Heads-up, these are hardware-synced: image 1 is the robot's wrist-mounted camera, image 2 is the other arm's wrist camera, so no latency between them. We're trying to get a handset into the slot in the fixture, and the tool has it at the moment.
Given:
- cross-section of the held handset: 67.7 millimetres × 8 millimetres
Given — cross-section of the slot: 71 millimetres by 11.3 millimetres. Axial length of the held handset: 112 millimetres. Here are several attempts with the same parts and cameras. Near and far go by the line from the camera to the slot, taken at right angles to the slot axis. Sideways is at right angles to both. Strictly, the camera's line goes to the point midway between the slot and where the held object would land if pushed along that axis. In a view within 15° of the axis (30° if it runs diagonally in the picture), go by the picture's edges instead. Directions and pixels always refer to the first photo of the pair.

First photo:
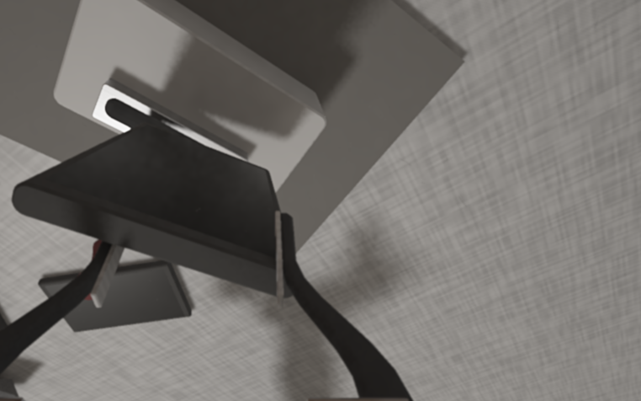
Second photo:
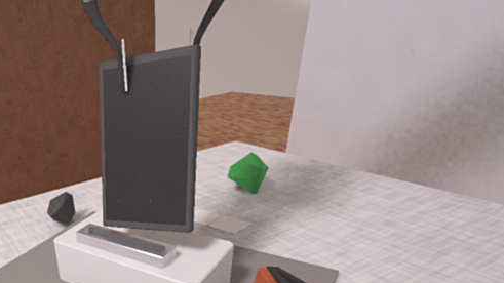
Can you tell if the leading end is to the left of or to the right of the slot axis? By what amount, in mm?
right, 17.0 mm
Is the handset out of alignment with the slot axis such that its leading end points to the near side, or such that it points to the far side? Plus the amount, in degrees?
far side, 16°
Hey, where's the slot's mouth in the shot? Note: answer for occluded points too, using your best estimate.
(174, 139)
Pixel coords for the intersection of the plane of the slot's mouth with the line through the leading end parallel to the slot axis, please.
(207, 145)

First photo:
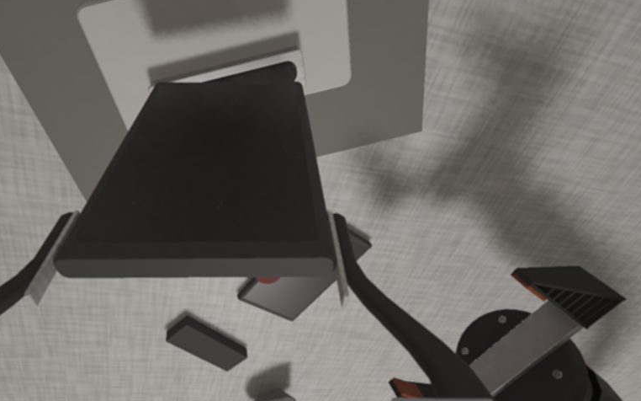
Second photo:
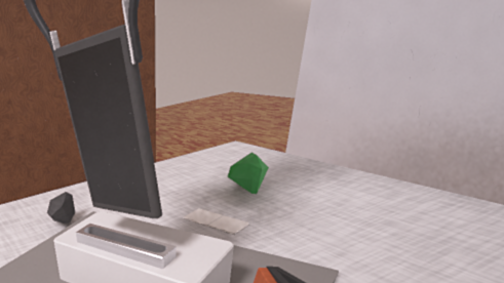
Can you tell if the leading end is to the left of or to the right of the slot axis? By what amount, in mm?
left, 0.3 mm
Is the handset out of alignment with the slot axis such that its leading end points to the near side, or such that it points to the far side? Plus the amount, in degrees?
near side, 3°
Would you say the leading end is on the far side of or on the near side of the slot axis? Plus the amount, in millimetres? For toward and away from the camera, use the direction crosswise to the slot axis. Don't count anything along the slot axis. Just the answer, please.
near side, 4.9 mm
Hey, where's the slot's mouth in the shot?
(229, 87)
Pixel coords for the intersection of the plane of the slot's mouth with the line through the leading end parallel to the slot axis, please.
(226, 77)
